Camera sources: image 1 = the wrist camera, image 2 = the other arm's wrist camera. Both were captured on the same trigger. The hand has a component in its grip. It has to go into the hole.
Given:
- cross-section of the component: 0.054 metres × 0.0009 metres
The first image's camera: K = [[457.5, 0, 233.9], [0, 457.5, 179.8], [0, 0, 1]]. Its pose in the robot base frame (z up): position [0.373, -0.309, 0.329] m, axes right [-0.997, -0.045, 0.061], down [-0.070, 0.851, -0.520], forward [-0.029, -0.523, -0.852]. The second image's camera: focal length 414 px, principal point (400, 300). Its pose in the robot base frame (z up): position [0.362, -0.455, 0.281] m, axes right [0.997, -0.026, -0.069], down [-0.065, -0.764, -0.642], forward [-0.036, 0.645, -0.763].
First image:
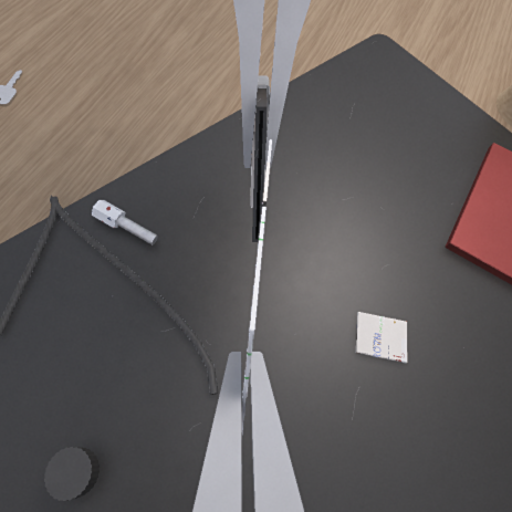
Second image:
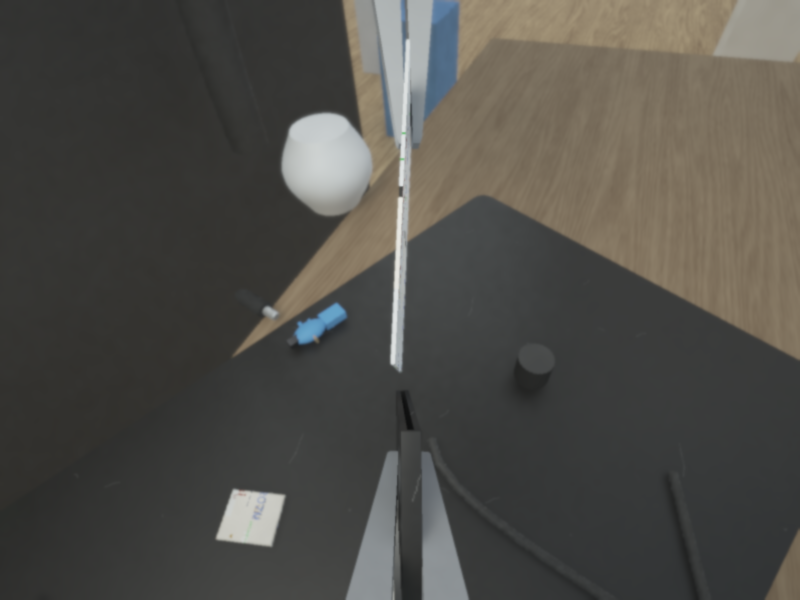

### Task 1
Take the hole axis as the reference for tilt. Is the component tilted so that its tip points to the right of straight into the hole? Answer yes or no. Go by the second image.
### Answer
no
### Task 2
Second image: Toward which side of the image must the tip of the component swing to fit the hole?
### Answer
Right
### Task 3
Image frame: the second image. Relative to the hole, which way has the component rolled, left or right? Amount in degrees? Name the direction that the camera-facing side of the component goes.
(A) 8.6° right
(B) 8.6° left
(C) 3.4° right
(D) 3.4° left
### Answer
D
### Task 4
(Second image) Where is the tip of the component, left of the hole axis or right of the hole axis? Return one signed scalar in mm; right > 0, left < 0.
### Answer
-2
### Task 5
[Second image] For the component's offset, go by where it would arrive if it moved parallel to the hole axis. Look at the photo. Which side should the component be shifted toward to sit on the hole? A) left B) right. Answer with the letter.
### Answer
B
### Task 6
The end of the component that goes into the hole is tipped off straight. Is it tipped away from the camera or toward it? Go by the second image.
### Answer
toward
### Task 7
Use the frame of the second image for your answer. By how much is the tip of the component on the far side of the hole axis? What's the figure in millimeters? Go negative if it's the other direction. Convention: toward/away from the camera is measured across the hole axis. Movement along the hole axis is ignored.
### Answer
7
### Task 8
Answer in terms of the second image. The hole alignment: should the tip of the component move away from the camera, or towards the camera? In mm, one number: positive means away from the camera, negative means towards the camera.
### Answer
-7
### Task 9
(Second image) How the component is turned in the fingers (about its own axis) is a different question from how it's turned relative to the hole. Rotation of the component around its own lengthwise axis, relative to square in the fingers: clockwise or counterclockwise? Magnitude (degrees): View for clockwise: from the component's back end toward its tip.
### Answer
clockwise, 4.7°
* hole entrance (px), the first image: (259, 178)
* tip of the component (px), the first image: (263, 203)
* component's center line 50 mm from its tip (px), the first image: (254, 298)
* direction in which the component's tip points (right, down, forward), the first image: [0.11, -0.49, 0.86]
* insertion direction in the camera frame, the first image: [0.05, -0.38, 0.92]
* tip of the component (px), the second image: (397, 369)
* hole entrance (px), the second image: (405, 405)
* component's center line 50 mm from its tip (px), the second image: (404, 207)
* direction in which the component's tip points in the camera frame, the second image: [-0.04, 0.98, -0.20]
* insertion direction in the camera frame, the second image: [0.01, 1.00, -0.07]
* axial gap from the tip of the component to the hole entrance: 9 mm
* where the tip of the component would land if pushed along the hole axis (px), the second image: (397, 401)
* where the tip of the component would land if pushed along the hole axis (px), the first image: (263, 194)
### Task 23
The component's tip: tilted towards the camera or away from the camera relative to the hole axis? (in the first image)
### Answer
towards
